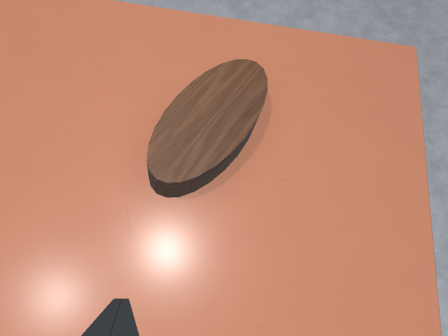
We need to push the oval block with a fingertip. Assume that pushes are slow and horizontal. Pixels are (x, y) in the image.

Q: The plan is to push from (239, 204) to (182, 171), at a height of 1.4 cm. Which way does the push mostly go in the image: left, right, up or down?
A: left

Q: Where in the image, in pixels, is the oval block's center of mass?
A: (208, 126)

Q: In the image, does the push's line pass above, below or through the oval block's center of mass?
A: Below it

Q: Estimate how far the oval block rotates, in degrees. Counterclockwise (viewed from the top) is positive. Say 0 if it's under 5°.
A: -13
